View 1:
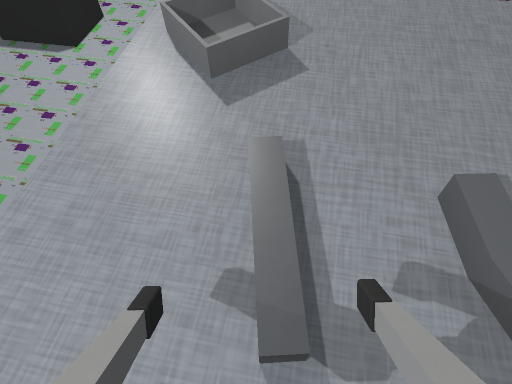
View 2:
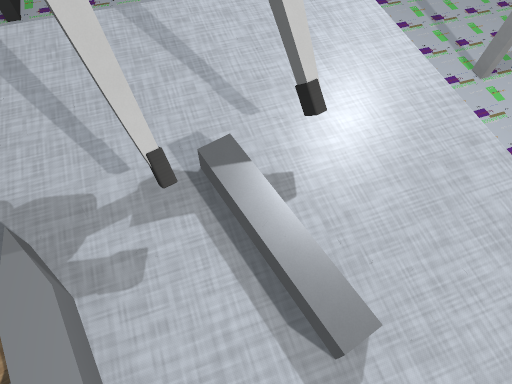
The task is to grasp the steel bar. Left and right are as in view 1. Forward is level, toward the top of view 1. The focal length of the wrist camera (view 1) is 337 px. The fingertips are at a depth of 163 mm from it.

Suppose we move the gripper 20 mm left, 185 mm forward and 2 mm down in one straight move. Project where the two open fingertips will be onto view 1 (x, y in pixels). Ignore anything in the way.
(175, 72) and (291, 67)

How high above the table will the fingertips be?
32 mm

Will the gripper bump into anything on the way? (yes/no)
no
